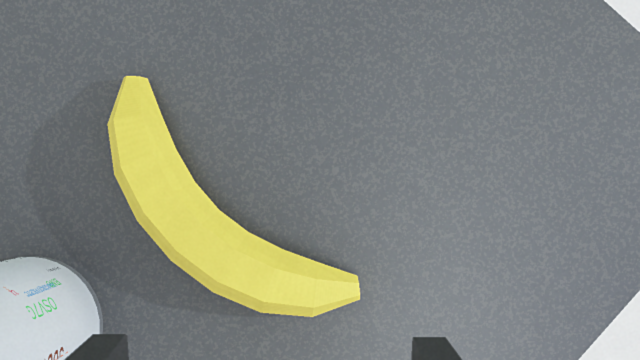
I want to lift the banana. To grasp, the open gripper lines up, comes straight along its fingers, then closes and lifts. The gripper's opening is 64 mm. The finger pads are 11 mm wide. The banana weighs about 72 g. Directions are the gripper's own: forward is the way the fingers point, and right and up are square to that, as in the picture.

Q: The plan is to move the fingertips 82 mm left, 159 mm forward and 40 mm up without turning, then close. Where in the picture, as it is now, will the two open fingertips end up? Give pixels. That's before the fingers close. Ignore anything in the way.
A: [42, 93] and [183, 95]

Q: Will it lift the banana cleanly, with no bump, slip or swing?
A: No
